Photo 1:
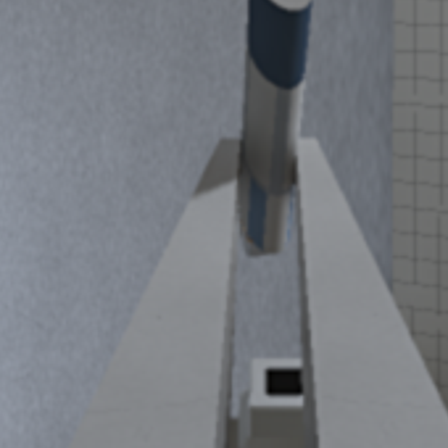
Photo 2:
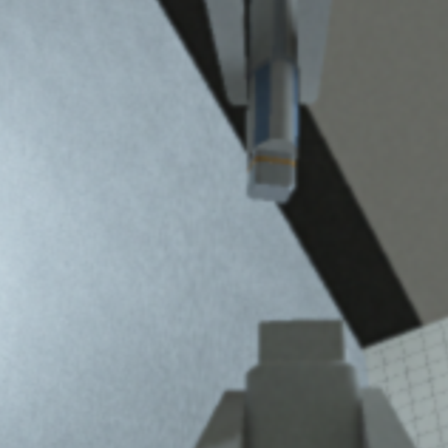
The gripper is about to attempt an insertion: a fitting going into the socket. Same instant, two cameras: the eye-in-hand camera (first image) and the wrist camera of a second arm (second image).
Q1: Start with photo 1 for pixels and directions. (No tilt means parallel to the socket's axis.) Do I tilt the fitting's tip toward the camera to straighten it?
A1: Yes.
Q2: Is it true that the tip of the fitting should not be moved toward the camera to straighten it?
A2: No
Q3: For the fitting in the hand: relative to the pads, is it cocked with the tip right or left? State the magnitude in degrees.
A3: left, 3°
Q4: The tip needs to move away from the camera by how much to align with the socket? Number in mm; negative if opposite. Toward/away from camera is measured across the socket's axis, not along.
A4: -2
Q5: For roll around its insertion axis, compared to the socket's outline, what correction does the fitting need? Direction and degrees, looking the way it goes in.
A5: Clockwise 15°
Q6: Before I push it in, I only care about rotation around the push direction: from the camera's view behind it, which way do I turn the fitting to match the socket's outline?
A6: Clockwise
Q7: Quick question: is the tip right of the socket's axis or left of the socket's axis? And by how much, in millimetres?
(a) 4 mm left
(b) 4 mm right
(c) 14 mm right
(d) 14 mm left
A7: a
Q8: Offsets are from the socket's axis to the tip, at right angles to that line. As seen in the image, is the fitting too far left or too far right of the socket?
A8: Too far left
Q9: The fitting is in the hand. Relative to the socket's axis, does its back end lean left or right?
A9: right
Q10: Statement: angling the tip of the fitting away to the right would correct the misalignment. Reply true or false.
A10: true
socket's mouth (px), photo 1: (284, 381)
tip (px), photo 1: (261, 240)
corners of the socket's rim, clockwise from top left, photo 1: (264, 367), (305, 367), (306, 396), (264, 396)
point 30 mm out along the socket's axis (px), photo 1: (290, 229)
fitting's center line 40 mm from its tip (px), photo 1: (276, 40)
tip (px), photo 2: (270, 193)
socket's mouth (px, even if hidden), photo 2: (301, 340)
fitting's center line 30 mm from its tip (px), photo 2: (273, 14)
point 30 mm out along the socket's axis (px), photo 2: (298, 166)
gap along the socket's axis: 27 mm
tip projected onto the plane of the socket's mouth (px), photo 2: (271, 348)
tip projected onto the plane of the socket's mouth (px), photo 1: (258, 373)
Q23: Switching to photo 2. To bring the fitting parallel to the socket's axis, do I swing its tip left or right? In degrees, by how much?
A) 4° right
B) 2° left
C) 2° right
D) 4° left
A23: C
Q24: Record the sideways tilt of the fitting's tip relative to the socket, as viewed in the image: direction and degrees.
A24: Left, 2°
